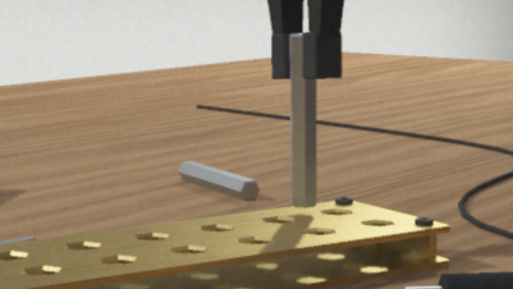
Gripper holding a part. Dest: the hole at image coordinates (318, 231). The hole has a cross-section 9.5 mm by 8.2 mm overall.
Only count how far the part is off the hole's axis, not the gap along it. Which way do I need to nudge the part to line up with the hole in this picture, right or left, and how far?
Right, 5 mm
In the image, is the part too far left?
Yes
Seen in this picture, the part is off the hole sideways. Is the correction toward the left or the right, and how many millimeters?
Toward the right, 5 mm
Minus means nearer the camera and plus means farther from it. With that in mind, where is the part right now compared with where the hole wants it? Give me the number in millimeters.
+27 mm
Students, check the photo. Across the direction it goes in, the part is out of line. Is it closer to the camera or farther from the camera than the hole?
Farther
